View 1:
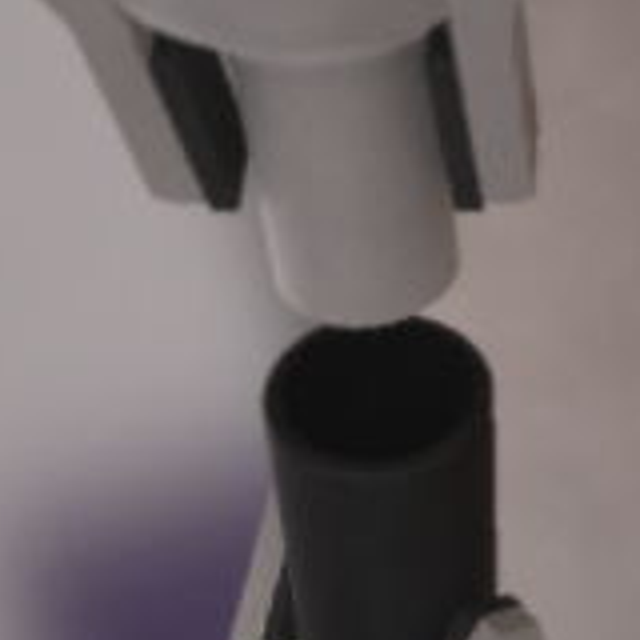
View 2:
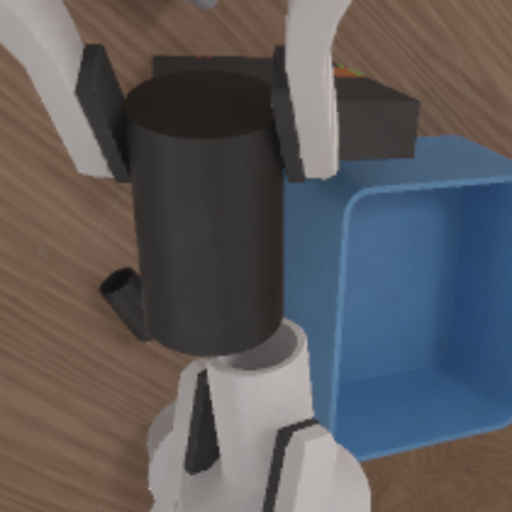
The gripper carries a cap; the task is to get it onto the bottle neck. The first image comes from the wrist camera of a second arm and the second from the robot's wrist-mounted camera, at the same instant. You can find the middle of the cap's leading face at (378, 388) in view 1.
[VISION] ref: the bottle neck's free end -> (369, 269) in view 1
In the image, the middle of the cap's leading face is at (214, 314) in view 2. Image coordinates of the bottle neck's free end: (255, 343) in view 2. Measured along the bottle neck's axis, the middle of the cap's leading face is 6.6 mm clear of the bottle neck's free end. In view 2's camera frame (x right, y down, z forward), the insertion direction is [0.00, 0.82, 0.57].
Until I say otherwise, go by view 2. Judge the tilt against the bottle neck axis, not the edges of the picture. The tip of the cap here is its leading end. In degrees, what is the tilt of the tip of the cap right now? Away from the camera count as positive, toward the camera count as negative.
+2°
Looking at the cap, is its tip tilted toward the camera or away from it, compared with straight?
away
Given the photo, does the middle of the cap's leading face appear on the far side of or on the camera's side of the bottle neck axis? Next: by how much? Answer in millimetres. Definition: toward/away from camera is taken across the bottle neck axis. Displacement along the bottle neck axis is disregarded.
2.2 mm to the camera's side
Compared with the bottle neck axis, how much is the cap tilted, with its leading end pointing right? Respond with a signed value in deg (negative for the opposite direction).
-4
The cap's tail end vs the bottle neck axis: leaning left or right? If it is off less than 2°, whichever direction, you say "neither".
right
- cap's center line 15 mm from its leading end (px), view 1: (391, 527)
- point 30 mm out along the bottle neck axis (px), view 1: (416, 560)
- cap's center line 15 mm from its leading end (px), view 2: (209, 201)
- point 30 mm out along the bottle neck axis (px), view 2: (228, 114)
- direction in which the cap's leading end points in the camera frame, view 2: [-0.08, 0.81, 0.57]
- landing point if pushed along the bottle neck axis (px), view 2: (221, 360)
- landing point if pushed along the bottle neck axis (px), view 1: (366, 315)
